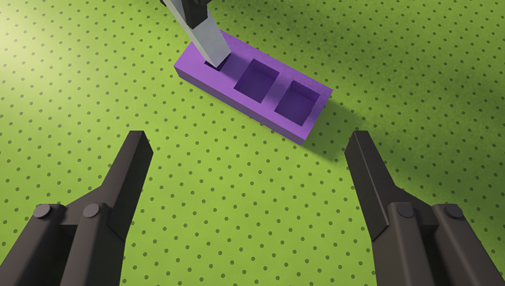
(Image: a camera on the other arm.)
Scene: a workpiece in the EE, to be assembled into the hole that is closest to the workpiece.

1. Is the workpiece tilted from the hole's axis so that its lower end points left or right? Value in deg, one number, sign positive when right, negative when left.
16
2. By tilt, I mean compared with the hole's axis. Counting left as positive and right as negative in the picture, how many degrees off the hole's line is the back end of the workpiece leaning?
16°
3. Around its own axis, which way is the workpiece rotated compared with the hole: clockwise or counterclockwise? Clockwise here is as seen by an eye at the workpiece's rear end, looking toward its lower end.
Clockwise
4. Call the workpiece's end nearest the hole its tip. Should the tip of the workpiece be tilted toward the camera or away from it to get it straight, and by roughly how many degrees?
Away from the camera, 9°
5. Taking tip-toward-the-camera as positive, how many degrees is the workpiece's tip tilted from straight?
9 degrees
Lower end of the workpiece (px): (218,55)
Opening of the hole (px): (217,58)
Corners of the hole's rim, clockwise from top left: (216,46), (231,54), (219,71), (203,63)
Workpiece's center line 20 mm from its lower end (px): (208,40)
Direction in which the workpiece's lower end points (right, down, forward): [0.28, 0.32, 0.91]
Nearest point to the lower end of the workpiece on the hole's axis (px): (217,56)
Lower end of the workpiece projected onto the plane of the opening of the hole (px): (218,58)
